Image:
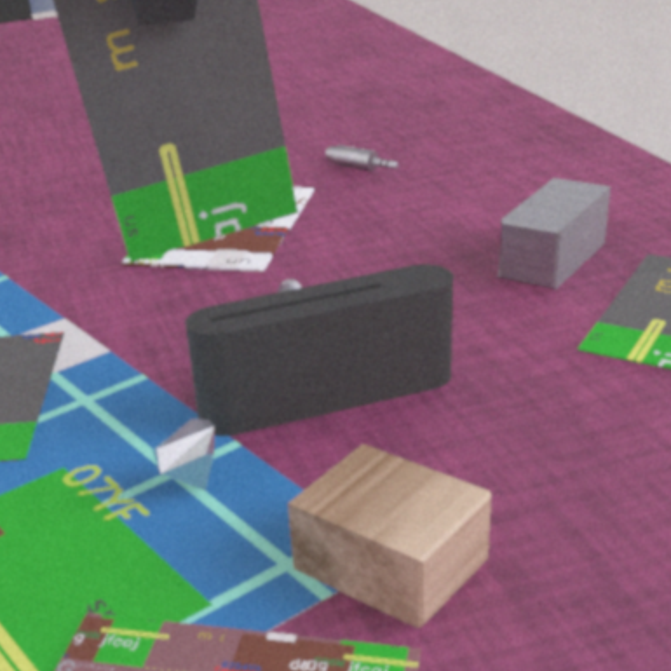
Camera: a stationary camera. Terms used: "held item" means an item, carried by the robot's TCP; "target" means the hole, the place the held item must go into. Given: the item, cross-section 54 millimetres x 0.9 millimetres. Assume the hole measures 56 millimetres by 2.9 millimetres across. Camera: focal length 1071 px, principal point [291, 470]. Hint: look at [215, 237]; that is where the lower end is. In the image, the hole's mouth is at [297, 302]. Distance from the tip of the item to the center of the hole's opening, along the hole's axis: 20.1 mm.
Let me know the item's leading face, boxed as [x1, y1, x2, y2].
[134, 213, 294, 261]
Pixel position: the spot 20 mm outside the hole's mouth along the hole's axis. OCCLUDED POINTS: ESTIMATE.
[293, 242]
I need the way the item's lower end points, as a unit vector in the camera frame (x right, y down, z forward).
[0.18, 0.79, 0.59]
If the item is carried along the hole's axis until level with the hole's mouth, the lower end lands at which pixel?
[222, 297]
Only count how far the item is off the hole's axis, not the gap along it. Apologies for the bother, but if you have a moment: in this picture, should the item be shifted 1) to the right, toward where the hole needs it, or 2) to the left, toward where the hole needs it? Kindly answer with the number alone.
1
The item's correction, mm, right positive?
23 mm
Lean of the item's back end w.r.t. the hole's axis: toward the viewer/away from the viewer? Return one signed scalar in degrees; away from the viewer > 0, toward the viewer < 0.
-1
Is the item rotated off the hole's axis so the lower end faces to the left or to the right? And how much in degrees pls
7° right
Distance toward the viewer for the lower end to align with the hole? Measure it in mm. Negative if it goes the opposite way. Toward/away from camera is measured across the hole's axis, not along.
9
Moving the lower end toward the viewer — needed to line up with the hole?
yes
